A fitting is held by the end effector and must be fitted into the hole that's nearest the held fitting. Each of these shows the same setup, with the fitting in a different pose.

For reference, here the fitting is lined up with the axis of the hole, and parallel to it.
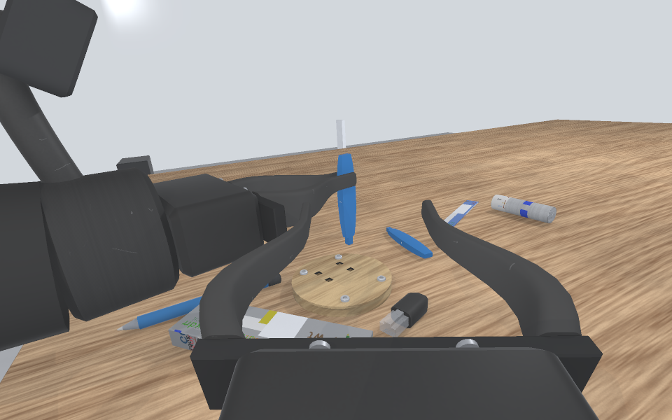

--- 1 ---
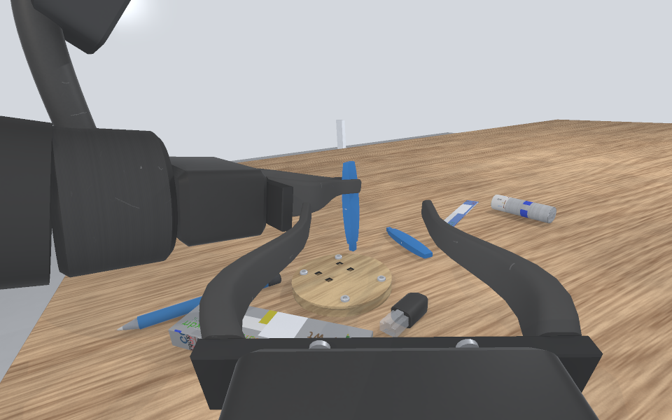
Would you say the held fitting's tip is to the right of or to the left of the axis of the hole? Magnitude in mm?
2.8 mm right
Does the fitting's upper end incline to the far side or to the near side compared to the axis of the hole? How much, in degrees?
0°
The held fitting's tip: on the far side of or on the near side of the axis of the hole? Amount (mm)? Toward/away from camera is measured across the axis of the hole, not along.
0.4 mm to the far side
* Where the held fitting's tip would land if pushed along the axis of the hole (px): (353, 269)

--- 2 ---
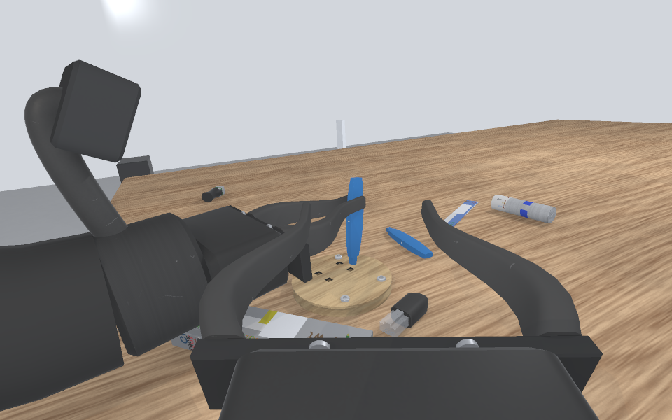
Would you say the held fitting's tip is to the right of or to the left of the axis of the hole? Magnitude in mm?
2.3 mm right
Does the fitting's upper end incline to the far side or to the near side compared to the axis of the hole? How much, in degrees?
8° to the far side
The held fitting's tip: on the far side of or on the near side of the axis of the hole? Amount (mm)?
2.8 mm to the far side
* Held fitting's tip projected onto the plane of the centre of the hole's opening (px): (353, 267)

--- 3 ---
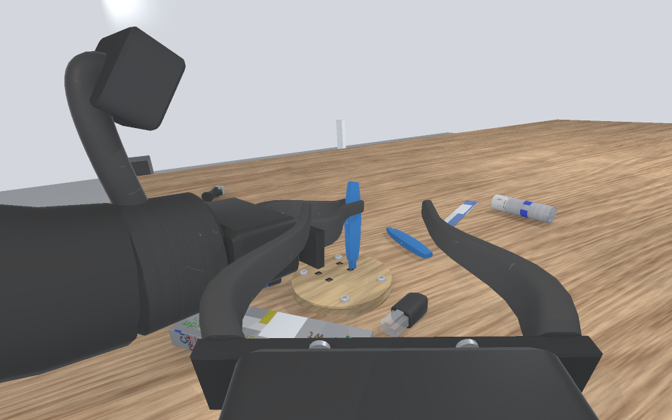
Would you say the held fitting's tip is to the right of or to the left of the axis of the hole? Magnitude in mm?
1.6 mm right
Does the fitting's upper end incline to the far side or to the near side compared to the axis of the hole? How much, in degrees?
25° to the far side
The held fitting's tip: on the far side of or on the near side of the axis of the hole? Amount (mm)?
2.0 mm to the near side
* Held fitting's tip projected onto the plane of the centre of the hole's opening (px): (352, 270)

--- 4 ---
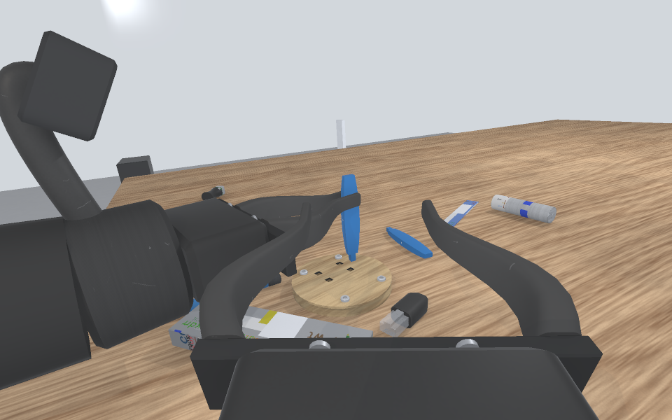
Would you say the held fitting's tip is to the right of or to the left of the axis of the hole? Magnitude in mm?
2.0 mm right
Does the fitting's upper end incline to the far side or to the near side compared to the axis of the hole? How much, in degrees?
0°
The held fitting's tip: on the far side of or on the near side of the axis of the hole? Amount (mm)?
2.6 mm to the far side
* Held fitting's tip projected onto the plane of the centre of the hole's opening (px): (352, 267)
